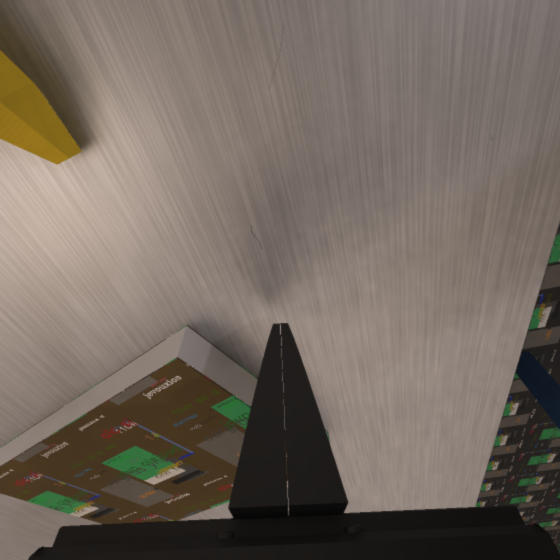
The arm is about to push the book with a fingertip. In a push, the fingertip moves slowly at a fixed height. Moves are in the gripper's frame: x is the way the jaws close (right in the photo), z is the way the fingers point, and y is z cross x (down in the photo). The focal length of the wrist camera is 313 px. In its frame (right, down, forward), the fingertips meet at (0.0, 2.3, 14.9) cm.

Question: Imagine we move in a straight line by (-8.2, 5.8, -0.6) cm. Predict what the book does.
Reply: It slides, and turns counterclockwise by about 15° (seen from above).

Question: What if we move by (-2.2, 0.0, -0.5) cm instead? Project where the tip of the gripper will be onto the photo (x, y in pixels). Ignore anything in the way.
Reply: (234, 339)

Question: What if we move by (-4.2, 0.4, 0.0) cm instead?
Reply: (193, 338)
